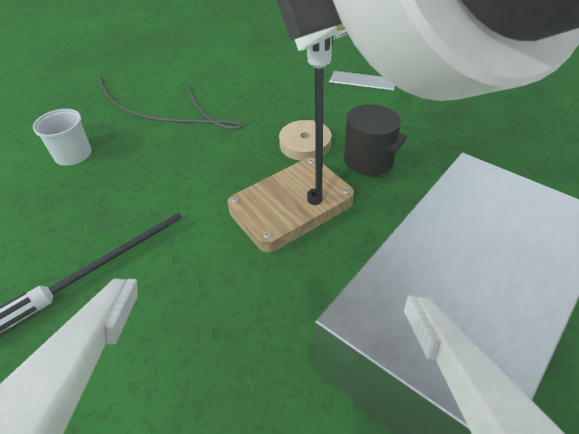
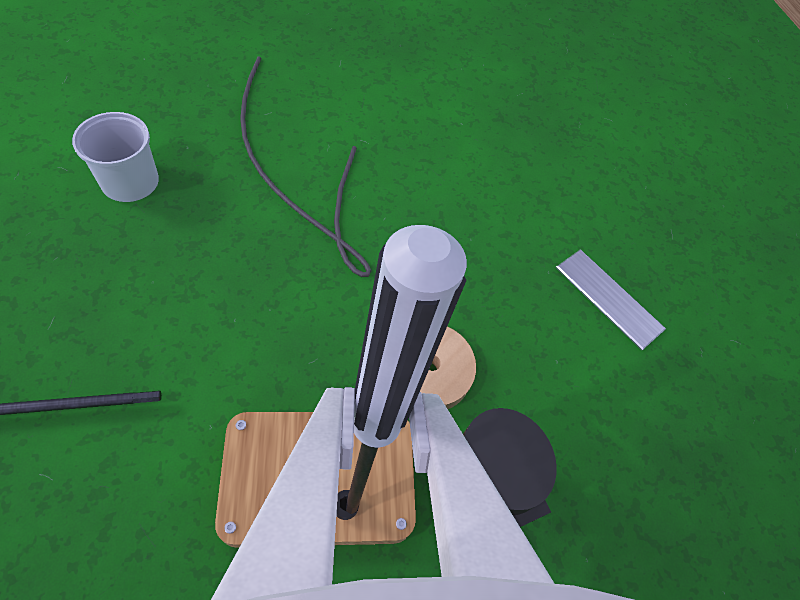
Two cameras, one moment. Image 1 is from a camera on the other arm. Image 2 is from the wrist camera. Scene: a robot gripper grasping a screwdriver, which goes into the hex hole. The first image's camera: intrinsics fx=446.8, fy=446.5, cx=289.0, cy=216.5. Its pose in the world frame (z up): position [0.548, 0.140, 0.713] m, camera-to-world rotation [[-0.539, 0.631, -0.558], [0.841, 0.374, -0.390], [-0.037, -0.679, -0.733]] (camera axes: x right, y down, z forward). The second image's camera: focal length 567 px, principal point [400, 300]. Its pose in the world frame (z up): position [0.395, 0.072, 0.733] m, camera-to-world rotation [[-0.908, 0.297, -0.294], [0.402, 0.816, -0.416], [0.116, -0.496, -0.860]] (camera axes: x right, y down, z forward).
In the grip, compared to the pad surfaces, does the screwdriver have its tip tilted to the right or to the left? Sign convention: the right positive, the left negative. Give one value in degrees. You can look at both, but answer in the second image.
-1
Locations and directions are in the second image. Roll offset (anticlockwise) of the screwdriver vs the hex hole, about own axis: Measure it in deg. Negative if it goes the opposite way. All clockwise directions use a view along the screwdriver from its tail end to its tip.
-3
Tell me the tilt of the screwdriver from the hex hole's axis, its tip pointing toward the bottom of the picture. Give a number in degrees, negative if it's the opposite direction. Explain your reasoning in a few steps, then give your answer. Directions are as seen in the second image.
Tip at [351, 508]
50 mm back along its center line: [363, 468]
If it were straight, that would be at [358, 476]
The difference has a component of 8.4 px toward the top of the picture
At about 3.56 px/mm, that's 8.4 / 3.56 = 2.4 mm
Its tail end leans asin(2.4 / 50) = 3° that way, so its tip points toward the bottom of the picture
Final answer: 3
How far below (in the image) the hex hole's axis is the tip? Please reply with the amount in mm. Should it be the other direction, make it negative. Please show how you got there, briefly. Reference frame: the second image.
Tip at [351, 508], hex hole at [346, 503]
Gap along the axis ≈ 0.2 mm
Pushed straight in, it lands at [351, 508]
Its miss has a component of 4.7 px toward the bottom of the picture
Scale that way ≈ 2.9 px/mm
Offset = 4.7 / 2.9 = 1.6 mm
Final answer: 1.6
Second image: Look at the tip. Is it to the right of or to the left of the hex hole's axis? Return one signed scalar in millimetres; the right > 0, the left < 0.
2.0
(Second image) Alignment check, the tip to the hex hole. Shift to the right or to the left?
left
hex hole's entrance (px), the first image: [314, 193]
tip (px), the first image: [318, 193]
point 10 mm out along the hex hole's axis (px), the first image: [314, 181]
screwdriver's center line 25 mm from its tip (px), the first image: [319, 161]
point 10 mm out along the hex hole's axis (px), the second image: [347, 498]
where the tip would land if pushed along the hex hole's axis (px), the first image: [318, 193]
